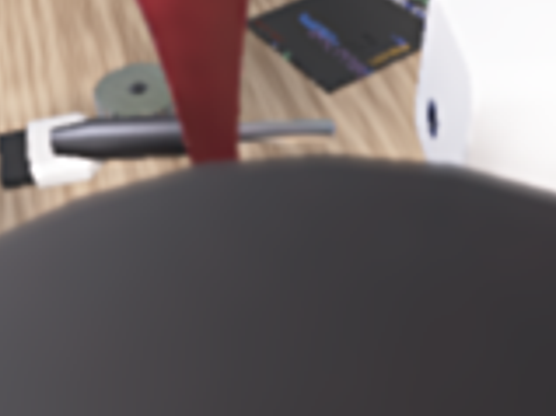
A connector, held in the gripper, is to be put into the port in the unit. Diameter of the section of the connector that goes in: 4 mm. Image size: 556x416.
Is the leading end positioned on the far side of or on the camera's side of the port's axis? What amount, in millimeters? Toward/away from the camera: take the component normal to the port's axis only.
Unclear from this view: somewhere between 8.0 mm to the camera's side and 3.0 mm to the far side. I'd look again from closer, or from another side.
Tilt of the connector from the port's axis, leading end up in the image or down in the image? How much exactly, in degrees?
down, 2 deg
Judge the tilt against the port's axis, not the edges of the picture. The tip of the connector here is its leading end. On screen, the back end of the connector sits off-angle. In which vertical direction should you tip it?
Down
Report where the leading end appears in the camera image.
x=334, y=129
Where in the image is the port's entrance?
x=432, y=118
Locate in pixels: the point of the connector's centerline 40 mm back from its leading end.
x=104, y=139
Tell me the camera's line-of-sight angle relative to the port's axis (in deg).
75 deg
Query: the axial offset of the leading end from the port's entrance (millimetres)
18.6 mm
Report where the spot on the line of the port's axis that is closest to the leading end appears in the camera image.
x=332, y=127
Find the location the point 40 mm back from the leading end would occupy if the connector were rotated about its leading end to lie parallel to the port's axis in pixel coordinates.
x=104, y=148
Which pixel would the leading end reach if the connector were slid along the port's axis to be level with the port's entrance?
x=436, y=120
